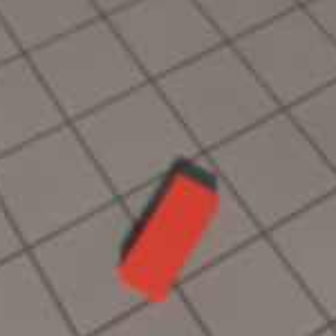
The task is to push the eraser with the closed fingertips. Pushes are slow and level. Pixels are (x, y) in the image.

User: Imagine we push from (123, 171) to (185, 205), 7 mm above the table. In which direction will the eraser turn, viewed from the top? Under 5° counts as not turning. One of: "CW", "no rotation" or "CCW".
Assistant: CW
